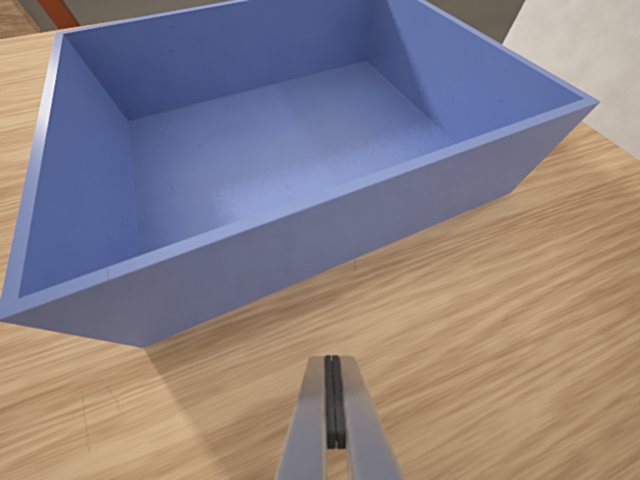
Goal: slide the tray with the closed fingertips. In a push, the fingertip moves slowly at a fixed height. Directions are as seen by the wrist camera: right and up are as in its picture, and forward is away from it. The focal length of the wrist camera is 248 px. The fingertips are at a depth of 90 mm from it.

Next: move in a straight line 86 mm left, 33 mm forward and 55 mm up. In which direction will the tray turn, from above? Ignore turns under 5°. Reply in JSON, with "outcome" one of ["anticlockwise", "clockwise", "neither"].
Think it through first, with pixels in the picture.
The push goes from (331, 361) to (155, 216).
In the picture, it goes mostly left.
The center of mass is at (292, 130). Projected to the push's height, it's at (293, 136).
The push's line passes below the center of mass.
Pushing left, below the center of mass, turns it clockwise.
Answer: {"outcome": "clockwise"}
